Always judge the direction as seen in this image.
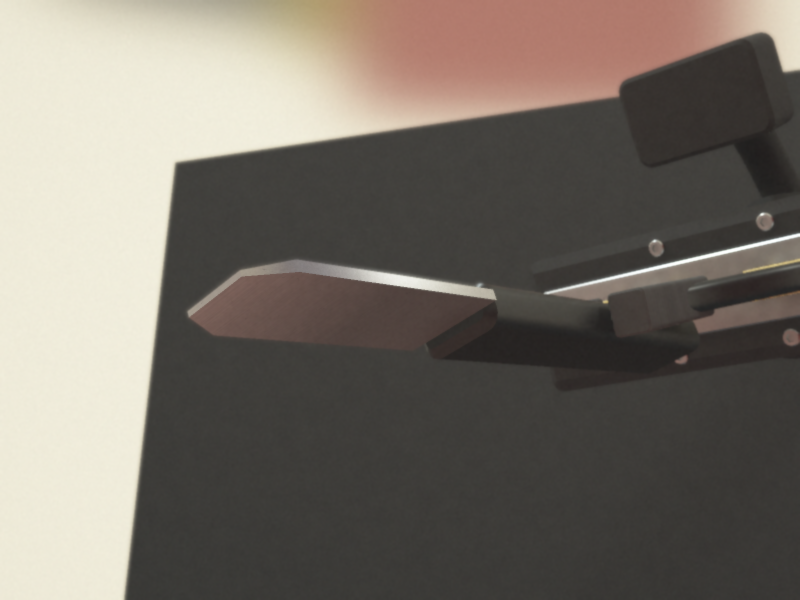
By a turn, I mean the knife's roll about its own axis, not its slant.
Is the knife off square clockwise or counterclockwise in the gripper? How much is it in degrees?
Counterclockwise, 16°
